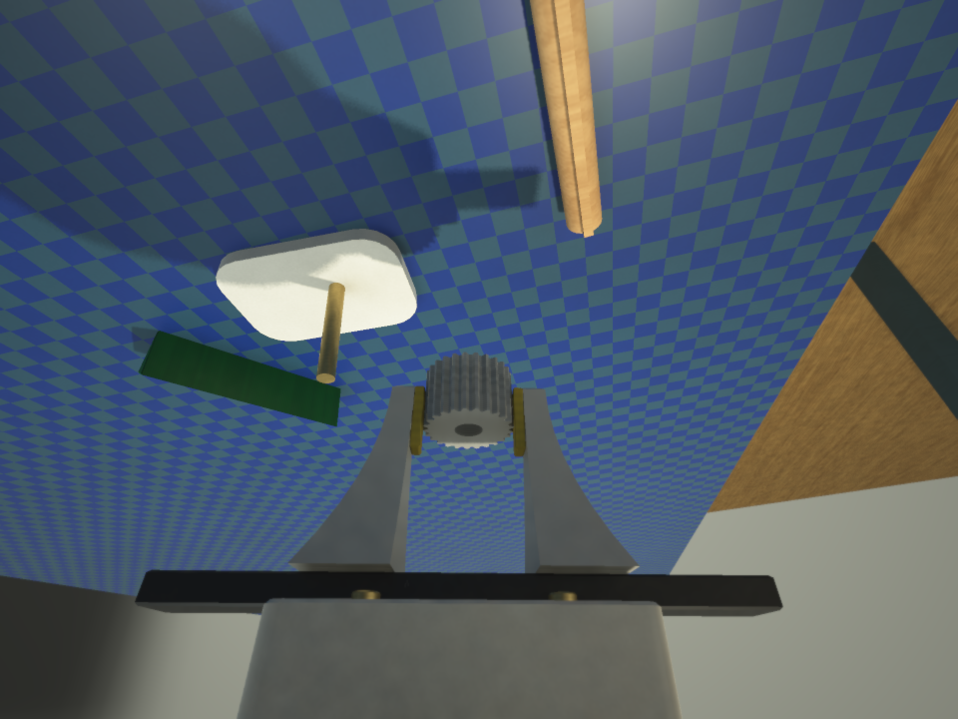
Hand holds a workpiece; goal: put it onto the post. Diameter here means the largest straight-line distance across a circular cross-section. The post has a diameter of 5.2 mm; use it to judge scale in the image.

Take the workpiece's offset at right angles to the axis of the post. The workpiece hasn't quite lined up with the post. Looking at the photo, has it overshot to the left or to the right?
It has overshot to the right.
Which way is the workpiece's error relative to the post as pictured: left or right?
Right
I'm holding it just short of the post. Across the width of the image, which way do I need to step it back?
To the left.
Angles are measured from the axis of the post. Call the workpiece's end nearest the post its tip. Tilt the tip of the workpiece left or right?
Left
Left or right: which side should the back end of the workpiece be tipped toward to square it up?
Right
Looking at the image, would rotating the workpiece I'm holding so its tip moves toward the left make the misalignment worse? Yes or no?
No
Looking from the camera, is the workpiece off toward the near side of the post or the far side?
Near side
